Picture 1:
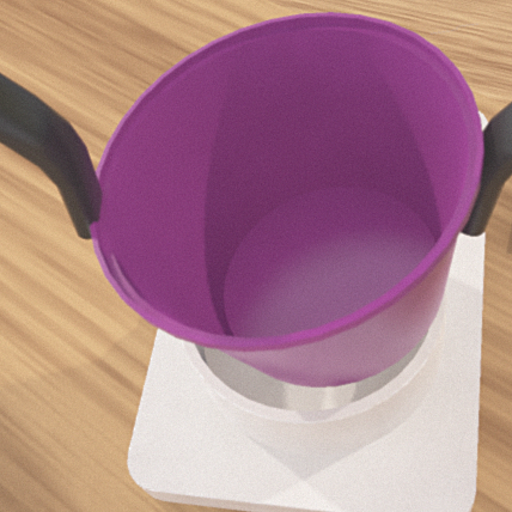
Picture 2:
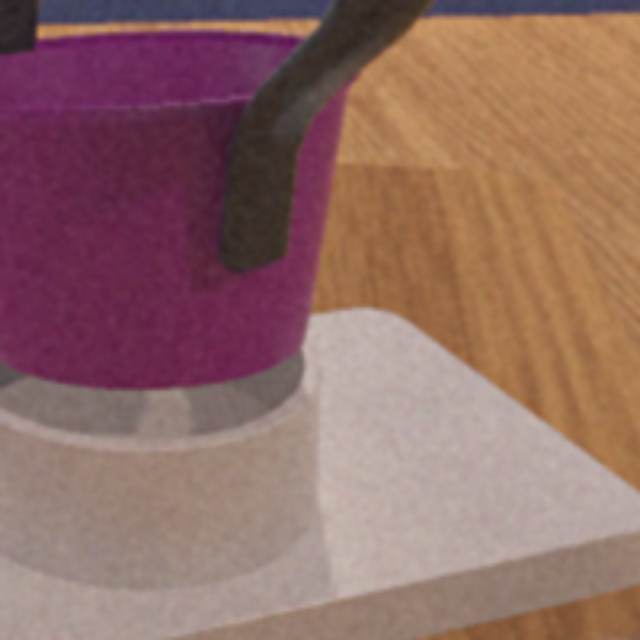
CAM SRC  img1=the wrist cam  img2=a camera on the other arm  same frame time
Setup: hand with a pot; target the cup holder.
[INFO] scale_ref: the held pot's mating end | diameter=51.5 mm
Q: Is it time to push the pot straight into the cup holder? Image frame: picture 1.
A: No. Tilt the pot's rear end 8° to the right, pivoting on its lower end. Move the pot 5.2 mm to the left. Then push it straight in.
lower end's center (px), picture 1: [329, 280]
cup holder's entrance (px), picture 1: [308, 292]
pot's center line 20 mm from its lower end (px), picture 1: [307, 232]
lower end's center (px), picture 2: [145, 331]
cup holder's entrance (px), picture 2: [128, 349]
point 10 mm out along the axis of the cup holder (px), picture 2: [128, 293]
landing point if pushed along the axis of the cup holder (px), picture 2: [144, 363]
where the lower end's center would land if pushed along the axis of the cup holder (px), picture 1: [331, 291]
